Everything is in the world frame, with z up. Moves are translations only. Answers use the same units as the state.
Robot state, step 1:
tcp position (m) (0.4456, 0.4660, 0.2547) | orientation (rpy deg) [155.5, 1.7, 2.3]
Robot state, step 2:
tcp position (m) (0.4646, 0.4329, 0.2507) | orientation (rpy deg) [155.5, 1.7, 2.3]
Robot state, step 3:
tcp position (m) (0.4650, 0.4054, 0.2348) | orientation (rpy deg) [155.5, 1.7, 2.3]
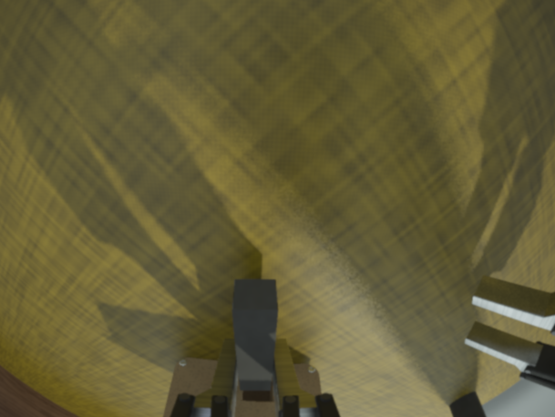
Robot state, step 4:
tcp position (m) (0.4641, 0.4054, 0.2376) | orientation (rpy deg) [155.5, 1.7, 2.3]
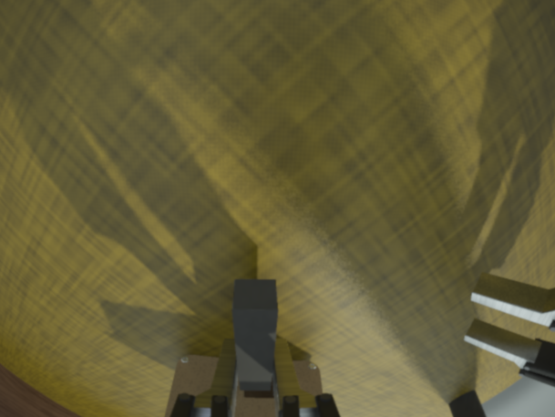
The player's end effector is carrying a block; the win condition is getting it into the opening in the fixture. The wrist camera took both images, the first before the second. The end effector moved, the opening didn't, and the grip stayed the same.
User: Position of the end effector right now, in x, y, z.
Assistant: (0.4641, 0.4054, 0.2376)
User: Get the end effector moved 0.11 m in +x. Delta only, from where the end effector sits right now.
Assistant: (0.1100, 0.0000, 0.0000)
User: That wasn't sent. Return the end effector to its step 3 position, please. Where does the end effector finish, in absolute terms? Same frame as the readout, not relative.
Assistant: (0.4650, 0.4054, 0.2348)
